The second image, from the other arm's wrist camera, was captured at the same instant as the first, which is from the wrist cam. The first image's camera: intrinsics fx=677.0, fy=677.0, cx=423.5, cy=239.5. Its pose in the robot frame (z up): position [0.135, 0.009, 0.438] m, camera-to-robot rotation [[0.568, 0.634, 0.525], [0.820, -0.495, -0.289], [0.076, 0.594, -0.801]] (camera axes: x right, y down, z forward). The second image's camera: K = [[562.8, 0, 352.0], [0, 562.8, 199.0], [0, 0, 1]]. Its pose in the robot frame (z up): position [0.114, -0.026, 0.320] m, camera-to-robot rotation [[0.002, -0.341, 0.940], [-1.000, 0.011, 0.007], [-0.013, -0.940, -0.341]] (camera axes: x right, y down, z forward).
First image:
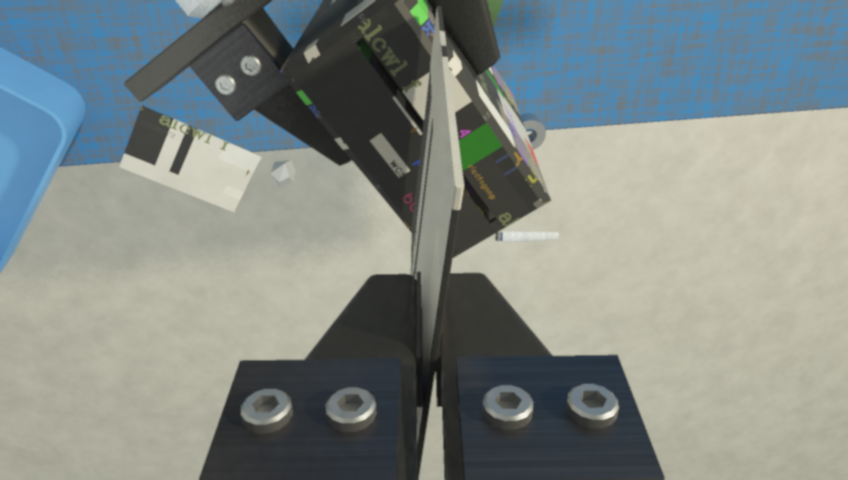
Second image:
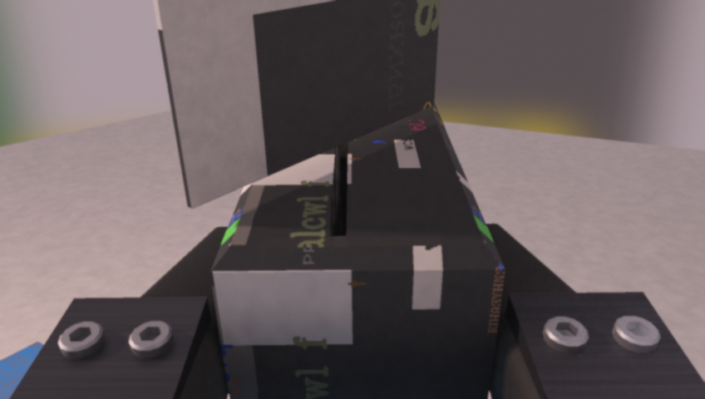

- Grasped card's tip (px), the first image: (425, 126)
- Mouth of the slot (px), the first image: (430, 137)
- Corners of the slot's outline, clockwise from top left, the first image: (355, 44), (363, 38), (496, 219), (489, 223)
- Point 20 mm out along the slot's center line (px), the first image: (432, 173)
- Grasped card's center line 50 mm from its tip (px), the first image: (426, 236)
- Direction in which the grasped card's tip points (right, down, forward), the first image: [0.00, -0.51, 0.86]
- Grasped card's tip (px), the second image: (335, 146)
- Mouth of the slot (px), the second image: (341, 149)
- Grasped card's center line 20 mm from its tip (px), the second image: (331, 14)
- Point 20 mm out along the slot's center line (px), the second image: (338, 24)
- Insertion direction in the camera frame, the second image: [0.01, 0.89, 0.46]
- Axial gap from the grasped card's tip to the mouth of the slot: 2.0 mm
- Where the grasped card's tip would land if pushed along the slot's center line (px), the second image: (335, 158)
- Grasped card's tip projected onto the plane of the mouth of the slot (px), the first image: (425, 123)
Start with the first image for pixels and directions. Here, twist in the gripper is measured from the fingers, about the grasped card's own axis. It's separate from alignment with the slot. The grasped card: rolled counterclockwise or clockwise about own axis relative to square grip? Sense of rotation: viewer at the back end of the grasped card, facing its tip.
Clockwise
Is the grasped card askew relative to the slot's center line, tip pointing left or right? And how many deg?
0 degrees
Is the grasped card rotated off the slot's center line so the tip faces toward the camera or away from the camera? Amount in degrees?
0 degrees
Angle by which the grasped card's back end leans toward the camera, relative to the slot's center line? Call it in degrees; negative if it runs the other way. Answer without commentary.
0
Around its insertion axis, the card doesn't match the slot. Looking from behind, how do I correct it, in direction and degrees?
Counter-clockwise by 41°
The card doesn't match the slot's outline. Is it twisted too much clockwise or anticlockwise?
clockwise
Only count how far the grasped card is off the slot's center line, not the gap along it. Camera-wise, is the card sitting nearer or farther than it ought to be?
nearer
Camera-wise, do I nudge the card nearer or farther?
farther
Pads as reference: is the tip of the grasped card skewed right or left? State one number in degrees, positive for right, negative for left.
0
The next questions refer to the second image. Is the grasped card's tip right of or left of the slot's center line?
Left
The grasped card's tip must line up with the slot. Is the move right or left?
Right
